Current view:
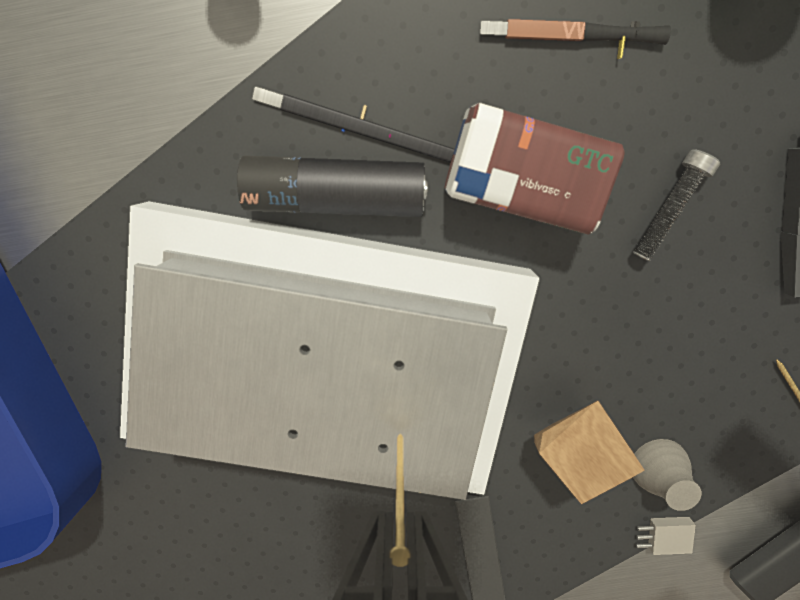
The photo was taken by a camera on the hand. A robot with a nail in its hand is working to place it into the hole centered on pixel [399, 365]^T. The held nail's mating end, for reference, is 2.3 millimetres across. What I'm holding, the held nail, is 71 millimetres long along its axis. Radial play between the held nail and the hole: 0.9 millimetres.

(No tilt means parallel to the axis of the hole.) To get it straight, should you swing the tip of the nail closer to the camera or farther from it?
closer
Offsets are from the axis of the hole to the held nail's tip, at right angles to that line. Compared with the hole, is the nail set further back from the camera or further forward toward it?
Further back
